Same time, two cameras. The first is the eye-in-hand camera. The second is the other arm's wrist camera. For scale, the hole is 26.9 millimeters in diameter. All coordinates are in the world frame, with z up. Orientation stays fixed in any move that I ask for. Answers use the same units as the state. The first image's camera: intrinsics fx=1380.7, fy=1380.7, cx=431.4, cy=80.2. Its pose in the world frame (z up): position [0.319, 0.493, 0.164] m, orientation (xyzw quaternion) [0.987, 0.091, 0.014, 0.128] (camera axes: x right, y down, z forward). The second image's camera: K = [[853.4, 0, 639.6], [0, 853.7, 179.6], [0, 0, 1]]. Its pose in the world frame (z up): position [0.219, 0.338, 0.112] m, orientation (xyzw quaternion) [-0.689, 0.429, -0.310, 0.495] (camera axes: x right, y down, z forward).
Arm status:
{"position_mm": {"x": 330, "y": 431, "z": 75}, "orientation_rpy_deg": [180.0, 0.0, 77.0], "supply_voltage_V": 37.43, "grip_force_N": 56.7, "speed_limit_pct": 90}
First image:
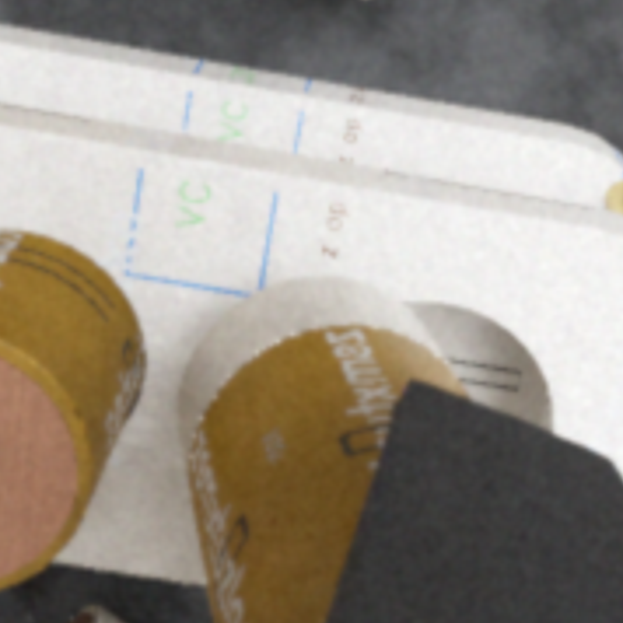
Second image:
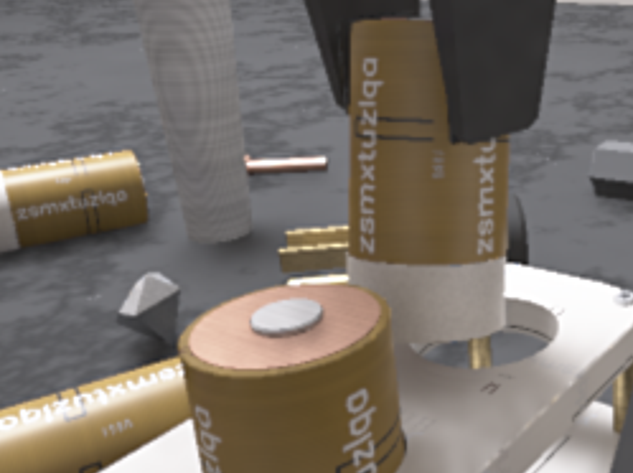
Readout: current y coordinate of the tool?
431 mm
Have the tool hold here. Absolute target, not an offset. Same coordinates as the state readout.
{"x": 330, "y": 431, "z": 75}
